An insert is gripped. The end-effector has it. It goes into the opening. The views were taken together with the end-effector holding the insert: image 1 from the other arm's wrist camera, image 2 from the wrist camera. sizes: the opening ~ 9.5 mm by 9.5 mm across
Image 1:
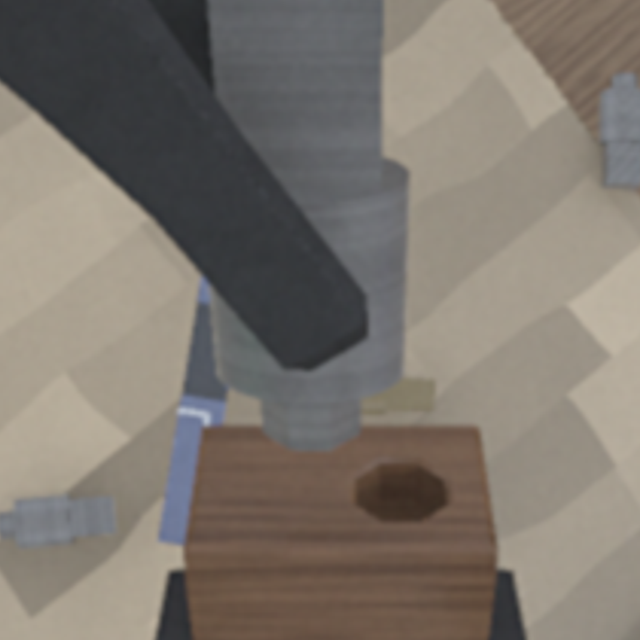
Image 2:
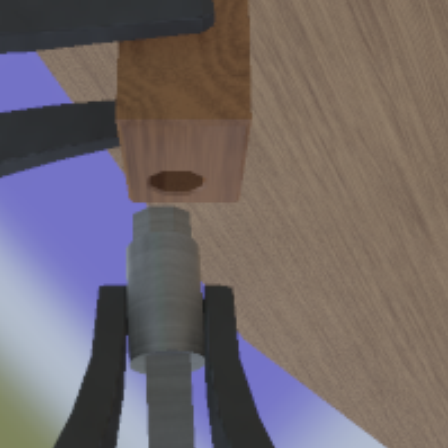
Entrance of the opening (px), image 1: [400, 488]
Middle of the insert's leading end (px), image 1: [312, 424]
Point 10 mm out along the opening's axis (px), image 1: [404, 409]
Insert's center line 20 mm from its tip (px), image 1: [305, 225]
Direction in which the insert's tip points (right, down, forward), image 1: [0.01, 0.77, 0.63]
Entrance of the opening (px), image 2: [176, 183]
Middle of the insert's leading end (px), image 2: [161, 216]
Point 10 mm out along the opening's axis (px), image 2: [175, 236]
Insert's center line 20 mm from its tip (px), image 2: [166, 336]
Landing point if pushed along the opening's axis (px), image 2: [161, 161]
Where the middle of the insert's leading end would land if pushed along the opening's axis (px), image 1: [314, 502]
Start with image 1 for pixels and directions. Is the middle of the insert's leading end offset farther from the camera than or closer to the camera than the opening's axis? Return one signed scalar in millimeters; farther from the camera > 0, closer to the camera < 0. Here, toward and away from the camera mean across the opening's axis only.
-2.4
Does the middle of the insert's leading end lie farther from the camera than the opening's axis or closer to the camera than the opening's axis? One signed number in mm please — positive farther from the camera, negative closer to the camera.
-2.4
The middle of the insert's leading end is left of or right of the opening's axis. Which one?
Left
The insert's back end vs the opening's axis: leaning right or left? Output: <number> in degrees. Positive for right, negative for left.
-1
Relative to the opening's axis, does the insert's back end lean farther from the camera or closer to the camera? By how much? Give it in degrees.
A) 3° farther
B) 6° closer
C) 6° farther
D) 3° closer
A
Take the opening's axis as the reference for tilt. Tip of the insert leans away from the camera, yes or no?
No
